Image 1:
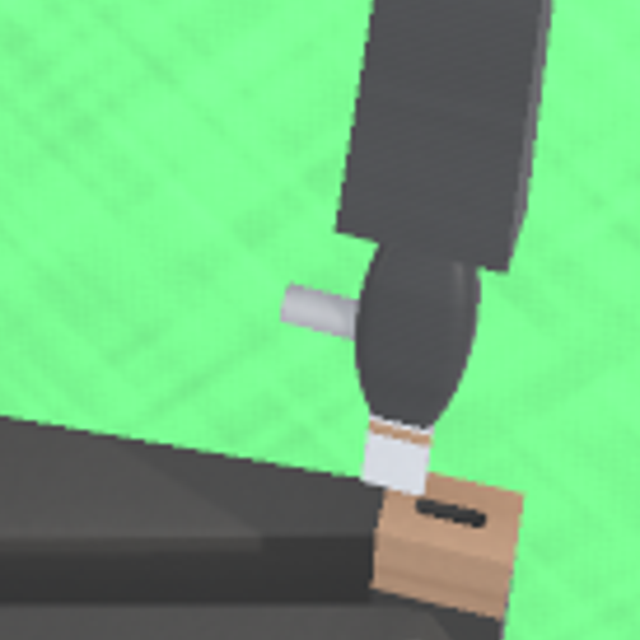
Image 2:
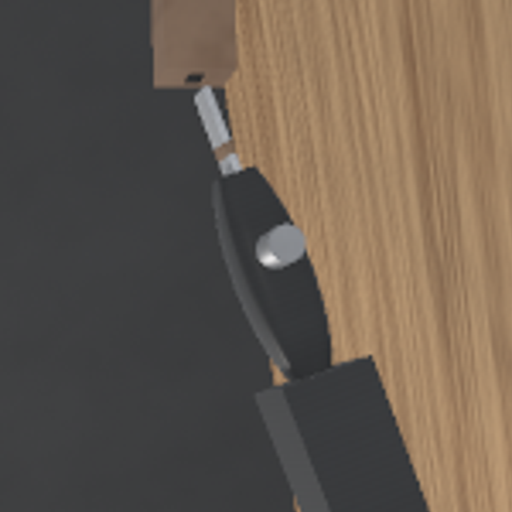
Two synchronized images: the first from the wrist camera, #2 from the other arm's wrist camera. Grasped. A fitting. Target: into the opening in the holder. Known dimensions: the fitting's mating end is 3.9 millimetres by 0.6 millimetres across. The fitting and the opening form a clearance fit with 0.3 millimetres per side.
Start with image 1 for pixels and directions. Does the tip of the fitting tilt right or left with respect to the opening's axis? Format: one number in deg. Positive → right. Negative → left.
-2

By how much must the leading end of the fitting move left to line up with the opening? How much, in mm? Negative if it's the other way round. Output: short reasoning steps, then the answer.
Tip at (392, 485), opening at (450, 512)
Gap along the axis ≈ 1.5 mm
Pushed straight in, it lands at (391, 498)
Its miss has a component of 60.7 px left
Scale that way ≈ 16.55 px/mm
Offset = 60.7 / 16.55 = 3.7 mm
So: -3.7

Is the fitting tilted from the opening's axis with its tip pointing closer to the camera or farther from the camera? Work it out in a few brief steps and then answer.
If it were straight, the fitting would be seen about 30° from end-on
It's seen about 49° from end-on
Its tail end leans 49 - 30 = 19° farther from the camera, so its tip points closer to the camera
So: closer

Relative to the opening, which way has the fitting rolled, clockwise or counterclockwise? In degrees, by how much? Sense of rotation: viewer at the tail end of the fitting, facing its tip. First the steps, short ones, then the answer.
Across its tip, its midline runs from (361, 477) to (423, 494)
Matched to the opening, that would run from (360, 478) to (424, 493)
So it's rolled about 2° clockwise
So: clockwise, 2 deg
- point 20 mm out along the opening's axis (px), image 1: (471, 332)
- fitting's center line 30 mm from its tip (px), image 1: (452, 74)
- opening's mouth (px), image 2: (194, 78)
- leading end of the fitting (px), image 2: (201, 91)
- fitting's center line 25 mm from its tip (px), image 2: (341, 454)
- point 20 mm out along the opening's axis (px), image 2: (203, 374)
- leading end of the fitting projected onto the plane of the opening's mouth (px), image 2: (200, 68)

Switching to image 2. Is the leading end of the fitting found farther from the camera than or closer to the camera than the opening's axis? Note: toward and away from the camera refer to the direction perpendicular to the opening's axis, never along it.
closer

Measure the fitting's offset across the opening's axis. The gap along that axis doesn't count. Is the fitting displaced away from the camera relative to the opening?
No
